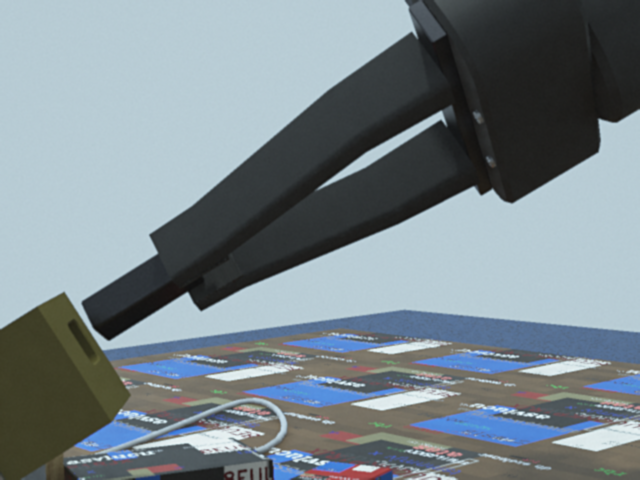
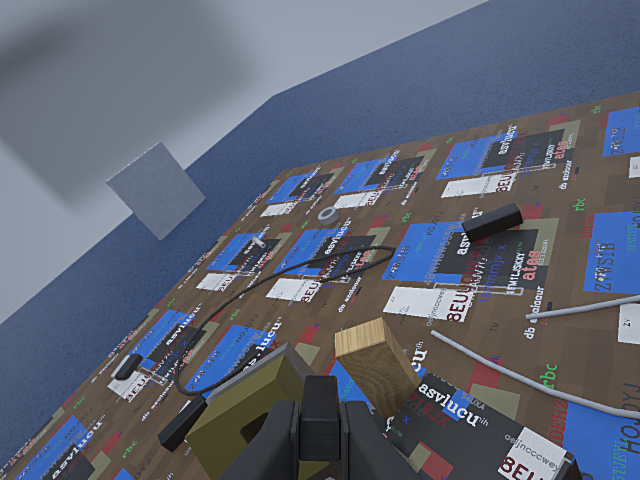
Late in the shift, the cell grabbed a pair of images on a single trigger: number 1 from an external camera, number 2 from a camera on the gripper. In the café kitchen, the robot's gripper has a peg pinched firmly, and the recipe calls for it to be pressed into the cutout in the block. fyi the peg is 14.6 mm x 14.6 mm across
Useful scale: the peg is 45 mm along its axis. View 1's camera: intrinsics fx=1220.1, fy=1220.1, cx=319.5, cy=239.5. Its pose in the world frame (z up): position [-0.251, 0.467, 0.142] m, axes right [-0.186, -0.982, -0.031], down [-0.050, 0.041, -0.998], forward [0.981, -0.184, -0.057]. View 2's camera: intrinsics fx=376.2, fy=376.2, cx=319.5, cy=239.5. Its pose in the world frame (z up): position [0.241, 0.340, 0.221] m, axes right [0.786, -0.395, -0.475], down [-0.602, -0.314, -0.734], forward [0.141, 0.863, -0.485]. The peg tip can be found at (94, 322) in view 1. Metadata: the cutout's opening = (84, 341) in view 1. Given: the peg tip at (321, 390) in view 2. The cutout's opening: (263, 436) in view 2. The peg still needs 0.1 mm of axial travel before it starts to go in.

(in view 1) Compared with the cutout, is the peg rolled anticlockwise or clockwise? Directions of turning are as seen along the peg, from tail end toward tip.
Clockwise
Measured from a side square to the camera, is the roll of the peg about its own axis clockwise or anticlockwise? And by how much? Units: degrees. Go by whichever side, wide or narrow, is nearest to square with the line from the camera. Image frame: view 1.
Clockwise, 31.8°
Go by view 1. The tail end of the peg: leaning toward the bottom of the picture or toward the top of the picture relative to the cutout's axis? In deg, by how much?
0.0°
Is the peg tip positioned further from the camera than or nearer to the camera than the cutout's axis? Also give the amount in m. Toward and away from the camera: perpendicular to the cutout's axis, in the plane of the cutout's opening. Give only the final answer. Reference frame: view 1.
Further, 0.0333 m
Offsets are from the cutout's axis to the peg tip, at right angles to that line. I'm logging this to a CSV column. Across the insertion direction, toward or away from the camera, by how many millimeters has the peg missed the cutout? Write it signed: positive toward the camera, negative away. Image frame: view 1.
-33.3
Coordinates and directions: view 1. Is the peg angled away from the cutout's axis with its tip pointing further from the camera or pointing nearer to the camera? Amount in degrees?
0.0°
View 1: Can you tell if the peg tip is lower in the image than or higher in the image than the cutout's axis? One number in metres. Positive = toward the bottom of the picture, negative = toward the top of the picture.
-0.0042
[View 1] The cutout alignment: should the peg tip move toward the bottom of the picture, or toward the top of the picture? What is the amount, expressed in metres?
Down, 0.0042 m
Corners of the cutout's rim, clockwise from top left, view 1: (67, 324), (75, 319), (100, 357), (92, 364)
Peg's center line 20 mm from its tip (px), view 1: (138, 294)
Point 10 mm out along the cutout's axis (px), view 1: (107, 326)
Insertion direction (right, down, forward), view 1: [-0.85, 0.53, 0.01]
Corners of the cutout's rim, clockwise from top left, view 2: (238, 430), (269, 411), (288, 441), (258, 461)
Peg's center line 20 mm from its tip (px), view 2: (320, 409)
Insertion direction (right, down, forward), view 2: [0.01, 0.02, 1.00]
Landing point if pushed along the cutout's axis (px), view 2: (321, 390)
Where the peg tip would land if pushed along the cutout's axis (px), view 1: (93, 322)
